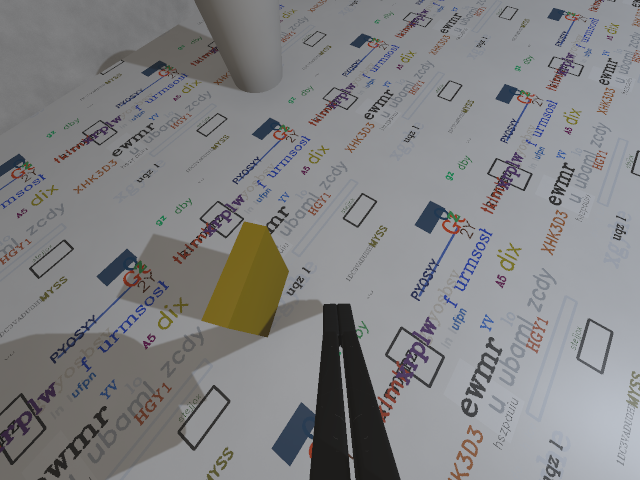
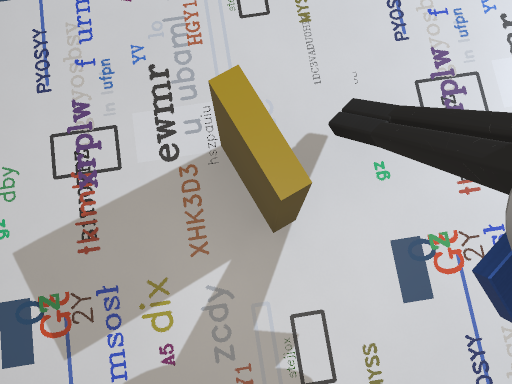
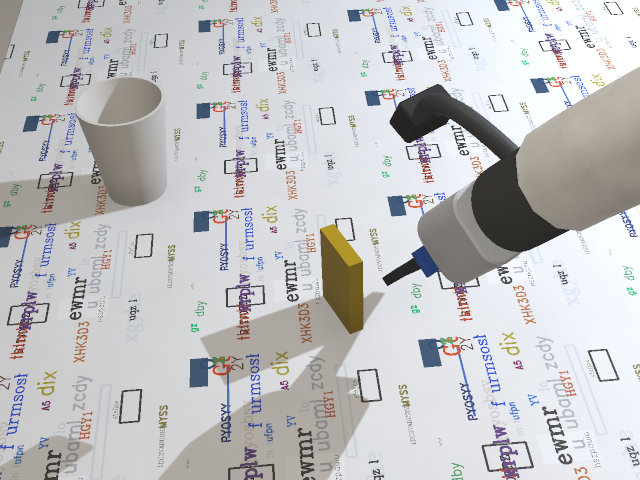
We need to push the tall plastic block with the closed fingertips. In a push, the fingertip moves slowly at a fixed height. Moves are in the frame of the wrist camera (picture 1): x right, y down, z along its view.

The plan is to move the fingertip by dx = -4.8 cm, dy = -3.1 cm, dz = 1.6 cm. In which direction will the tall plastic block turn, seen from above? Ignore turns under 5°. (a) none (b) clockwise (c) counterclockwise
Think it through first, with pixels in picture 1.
The push goes from (336, 309) to (271, 261).
In picture 1, it goes mostly left.
The center of mass is at (257, 288). Projected to the push's height, it's at (266, 296).
The push's line passes above the center of mass.
Pushing left, above the center of mass, turns it counterclockwise.
Answer: c

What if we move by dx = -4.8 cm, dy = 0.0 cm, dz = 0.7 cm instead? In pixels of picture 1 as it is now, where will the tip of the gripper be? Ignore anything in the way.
(269, 306)

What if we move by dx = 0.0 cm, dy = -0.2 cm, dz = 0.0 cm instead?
(336, 305)
